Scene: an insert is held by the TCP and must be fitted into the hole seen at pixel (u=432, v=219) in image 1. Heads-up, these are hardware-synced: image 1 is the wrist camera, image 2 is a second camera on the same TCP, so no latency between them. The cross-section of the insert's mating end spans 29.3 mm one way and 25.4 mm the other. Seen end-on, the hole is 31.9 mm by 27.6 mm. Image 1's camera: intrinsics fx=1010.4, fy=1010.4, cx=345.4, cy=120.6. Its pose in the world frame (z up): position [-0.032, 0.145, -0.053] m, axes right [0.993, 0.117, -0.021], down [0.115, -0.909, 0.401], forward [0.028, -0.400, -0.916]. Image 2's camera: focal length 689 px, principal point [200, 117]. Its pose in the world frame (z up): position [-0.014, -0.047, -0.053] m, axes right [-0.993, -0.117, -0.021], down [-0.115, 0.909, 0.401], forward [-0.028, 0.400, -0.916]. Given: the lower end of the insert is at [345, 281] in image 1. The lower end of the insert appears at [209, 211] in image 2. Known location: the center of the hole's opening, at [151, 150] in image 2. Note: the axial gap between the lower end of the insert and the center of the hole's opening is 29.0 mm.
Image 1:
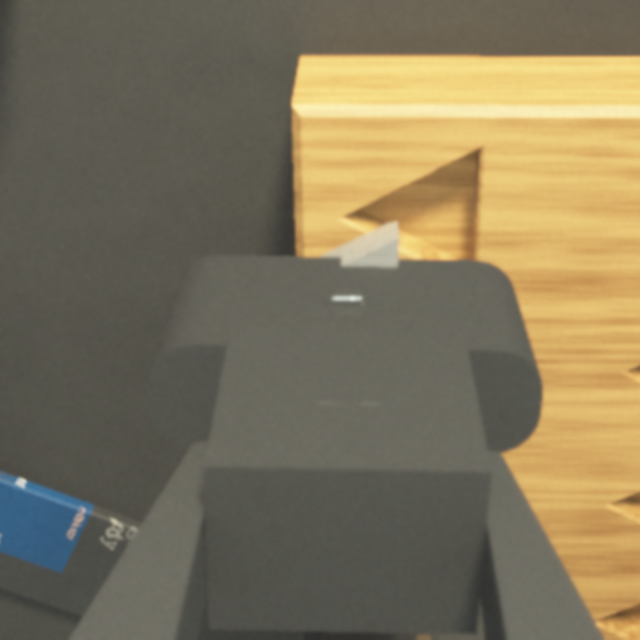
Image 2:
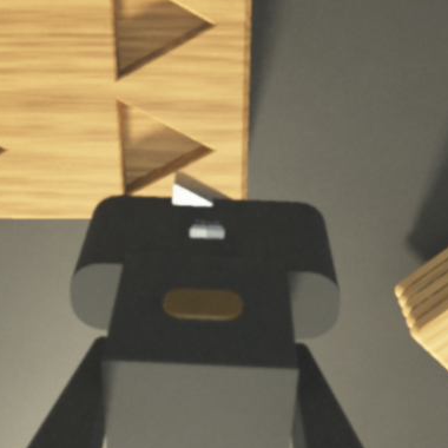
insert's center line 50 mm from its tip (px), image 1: [345, 472]
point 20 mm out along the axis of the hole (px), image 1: [438, 271]
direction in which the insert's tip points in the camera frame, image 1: [0.00, -0.36, 0.93]
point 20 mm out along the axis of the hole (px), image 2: [145, 182]
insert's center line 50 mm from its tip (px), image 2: [201, 356]
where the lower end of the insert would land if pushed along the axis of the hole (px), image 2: [209, 160]
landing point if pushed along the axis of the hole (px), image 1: [348, 204]
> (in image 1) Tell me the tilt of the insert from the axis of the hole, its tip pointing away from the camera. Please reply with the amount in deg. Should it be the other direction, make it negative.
3
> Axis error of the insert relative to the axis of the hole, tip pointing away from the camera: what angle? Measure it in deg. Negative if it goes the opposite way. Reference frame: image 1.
3
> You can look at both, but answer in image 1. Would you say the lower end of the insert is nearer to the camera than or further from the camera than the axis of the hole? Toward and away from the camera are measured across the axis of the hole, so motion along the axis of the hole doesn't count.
nearer
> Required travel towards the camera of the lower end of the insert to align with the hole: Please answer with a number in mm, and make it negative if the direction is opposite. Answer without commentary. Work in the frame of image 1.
-4.2
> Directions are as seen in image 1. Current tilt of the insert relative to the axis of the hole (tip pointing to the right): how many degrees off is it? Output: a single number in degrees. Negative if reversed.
-1
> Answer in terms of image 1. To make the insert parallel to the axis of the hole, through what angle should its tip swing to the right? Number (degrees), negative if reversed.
1
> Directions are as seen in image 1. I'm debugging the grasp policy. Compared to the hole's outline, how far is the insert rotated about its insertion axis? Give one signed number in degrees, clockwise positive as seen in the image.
2°
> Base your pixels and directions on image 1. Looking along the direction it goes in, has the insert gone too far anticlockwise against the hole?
No
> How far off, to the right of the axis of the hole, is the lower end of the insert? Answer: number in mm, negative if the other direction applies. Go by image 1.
-17.1
